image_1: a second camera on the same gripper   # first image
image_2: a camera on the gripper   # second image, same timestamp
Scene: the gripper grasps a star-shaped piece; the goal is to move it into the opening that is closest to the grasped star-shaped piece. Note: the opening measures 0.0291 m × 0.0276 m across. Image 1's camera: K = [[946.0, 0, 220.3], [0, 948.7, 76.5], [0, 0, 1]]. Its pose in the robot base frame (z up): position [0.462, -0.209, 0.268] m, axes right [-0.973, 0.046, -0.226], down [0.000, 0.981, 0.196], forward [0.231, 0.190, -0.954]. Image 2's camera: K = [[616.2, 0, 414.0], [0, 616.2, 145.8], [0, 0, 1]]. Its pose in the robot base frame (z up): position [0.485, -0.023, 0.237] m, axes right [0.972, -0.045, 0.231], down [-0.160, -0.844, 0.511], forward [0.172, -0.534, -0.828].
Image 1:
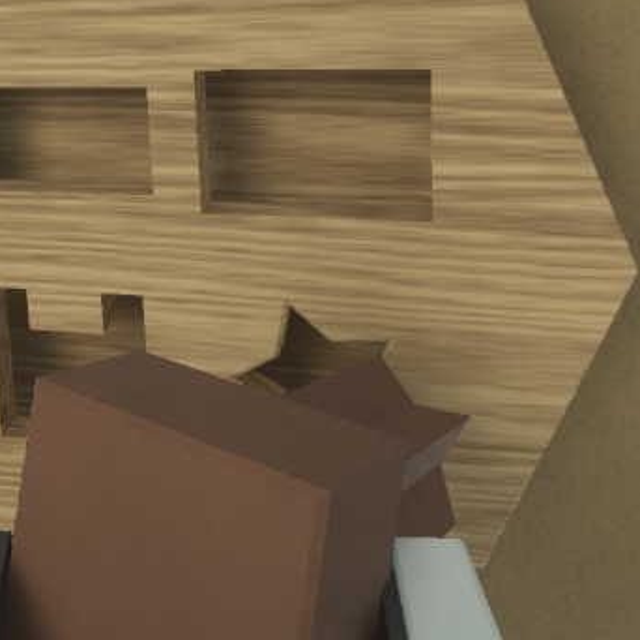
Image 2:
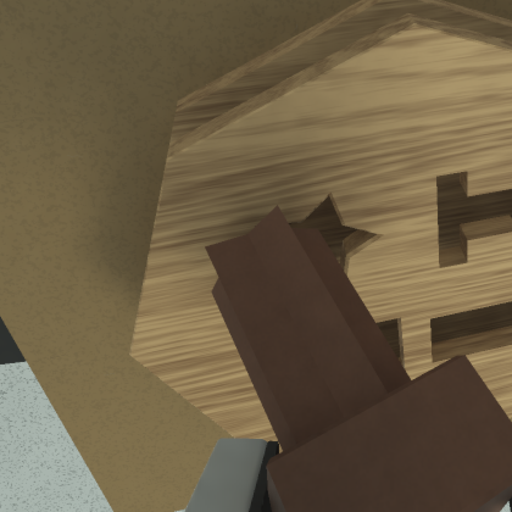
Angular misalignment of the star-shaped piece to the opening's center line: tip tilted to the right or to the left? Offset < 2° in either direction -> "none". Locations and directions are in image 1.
right
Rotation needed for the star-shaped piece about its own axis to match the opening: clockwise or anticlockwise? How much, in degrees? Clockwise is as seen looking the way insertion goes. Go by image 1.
6° anticlockwise
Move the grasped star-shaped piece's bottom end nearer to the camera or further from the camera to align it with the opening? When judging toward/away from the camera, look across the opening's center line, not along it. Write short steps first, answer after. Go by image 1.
Image 1: tip at [393, 446], opening at [318, 387]
Image 2: tip at [259, 250], opening at [317, 247]
Let g be the gap along the axis, d the offset away from image 1's camera, and s the offset to the right in image 1
s ≈ 14.1 mm
In image 1 it looks 5.5 mm out along the axis: 0.5 g + 0.86 d - 0.07 s = 5.5
In image 2 it looks -1.6 mm out along the axis: 0.65 g - 0.75 d - 0.12 s = -1.6
Solving: g = 5.3 mm, d = 4.5 mm
Final answer: nearer
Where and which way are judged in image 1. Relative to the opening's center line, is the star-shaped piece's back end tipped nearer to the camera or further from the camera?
nearer
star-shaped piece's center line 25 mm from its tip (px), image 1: [329, 488]
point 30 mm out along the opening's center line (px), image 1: [291, 493]
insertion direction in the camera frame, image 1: [0.23, -0.20, 0.95]
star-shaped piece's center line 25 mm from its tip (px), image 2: [306, 338]
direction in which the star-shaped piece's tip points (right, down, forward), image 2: [-0.53, -0.64, 0.55]
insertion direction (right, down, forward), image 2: [-0.23, -0.51, 0.83]
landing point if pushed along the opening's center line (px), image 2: [258, 236]
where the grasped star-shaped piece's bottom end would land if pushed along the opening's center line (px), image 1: [395, 428]
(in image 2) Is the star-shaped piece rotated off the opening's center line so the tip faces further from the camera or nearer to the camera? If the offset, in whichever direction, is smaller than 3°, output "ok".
nearer
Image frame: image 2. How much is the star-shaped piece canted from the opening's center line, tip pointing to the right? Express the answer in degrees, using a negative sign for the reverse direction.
-20
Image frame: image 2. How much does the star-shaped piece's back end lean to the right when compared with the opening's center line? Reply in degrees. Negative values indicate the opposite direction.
20
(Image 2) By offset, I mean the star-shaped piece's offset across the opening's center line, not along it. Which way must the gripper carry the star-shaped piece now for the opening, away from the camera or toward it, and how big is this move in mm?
Away from the camera, 5.7 mm.
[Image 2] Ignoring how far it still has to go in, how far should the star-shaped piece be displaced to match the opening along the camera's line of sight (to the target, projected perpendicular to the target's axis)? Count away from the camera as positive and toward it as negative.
+5.7 mm
